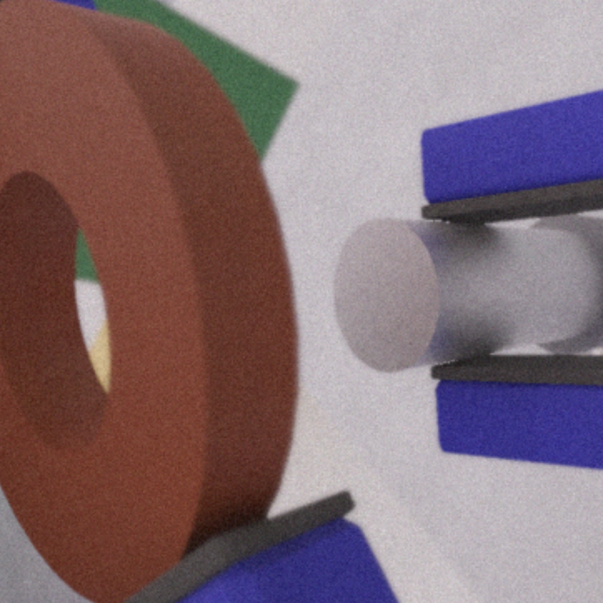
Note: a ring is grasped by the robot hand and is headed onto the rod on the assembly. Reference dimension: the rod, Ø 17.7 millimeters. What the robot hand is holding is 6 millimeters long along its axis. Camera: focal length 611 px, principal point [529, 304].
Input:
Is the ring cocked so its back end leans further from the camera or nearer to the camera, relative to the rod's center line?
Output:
nearer
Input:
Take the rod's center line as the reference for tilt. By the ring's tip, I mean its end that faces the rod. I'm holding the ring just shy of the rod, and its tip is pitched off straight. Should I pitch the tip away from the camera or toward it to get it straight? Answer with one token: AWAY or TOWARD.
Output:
TOWARD
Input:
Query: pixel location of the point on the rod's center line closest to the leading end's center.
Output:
[125, 311]
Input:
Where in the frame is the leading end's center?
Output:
[132, 306]
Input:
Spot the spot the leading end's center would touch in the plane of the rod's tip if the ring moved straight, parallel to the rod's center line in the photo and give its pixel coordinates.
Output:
[390, 292]
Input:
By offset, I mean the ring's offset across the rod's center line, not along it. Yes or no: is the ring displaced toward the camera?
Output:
Yes
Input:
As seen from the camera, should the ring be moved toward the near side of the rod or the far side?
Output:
far
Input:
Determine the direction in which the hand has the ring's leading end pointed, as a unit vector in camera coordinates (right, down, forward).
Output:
[0.55, -0.12, 0.83]
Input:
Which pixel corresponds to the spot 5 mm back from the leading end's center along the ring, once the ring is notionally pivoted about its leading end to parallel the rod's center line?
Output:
[54, 311]
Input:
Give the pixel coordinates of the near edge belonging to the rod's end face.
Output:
[438, 292]
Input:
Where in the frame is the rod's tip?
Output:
[382, 295]
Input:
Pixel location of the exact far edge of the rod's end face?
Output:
[333, 298]
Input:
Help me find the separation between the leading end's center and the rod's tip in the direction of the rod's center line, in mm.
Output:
26.2 mm
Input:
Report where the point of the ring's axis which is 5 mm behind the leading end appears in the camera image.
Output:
[56, 315]
